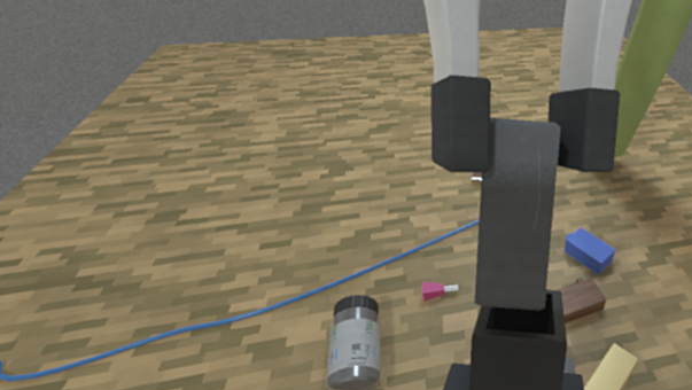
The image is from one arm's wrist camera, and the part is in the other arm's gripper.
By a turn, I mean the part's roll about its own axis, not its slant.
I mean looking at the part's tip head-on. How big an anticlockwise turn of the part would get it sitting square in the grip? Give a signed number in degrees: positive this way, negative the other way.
-23
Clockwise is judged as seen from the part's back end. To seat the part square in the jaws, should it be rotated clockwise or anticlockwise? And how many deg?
23 deg anticlockwise
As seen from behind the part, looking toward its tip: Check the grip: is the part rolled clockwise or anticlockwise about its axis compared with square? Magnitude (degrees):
23 deg clockwise
